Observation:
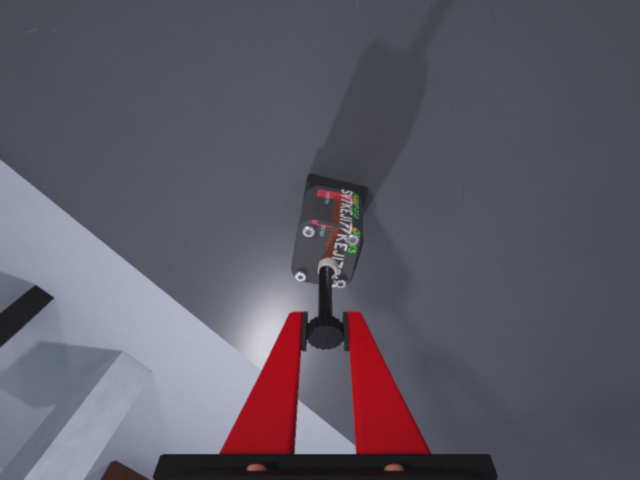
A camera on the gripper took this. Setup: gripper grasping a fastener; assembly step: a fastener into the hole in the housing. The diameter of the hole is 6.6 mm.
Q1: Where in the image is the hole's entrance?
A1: (327, 272)

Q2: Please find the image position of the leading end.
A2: (325, 270)

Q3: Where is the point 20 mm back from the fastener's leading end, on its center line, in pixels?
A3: (325, 301)

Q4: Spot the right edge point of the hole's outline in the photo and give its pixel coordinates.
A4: (334, 272)

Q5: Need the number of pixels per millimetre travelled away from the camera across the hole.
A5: 1.6

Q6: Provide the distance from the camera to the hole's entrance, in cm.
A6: 16.8 cm

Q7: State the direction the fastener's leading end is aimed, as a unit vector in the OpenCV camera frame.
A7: [0.00, -0.59, 0.81]

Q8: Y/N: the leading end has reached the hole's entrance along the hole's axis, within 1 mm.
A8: Yes

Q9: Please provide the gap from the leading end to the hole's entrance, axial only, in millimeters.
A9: 0.3

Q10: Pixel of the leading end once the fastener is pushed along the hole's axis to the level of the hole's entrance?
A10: (325, 269)

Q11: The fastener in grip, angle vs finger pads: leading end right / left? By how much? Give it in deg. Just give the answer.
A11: 0°

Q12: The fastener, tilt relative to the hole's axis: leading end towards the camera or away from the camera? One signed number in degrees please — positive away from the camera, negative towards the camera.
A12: 0

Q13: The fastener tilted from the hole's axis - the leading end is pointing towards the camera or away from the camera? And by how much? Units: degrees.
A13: 0°

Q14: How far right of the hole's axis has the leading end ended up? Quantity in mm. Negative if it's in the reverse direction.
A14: -1.3

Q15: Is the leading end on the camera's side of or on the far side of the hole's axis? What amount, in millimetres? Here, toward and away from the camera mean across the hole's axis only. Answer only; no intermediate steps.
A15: 1.4 mm to the camera's side

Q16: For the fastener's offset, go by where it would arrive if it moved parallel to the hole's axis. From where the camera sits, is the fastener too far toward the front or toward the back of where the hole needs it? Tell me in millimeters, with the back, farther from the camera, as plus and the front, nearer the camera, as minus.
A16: -1.4 mm

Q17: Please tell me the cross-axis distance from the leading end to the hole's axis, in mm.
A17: 1.9
